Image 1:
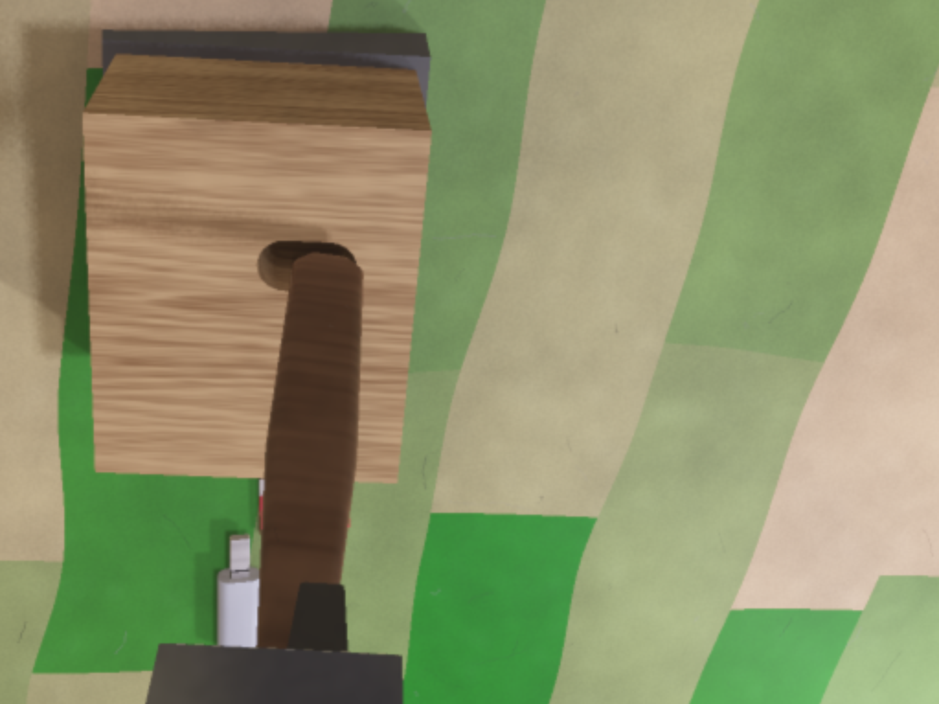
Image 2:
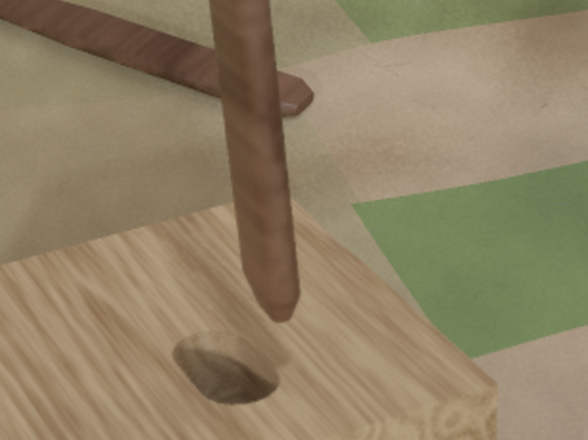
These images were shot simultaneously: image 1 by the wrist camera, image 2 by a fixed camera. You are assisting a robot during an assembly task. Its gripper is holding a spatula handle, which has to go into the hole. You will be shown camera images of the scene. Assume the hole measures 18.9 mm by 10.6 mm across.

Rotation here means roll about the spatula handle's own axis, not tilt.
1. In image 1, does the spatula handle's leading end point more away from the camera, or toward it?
Away

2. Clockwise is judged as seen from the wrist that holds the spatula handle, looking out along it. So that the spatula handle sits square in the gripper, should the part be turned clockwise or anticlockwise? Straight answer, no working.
Anticlockwise

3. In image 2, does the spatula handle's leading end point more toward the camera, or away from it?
Away
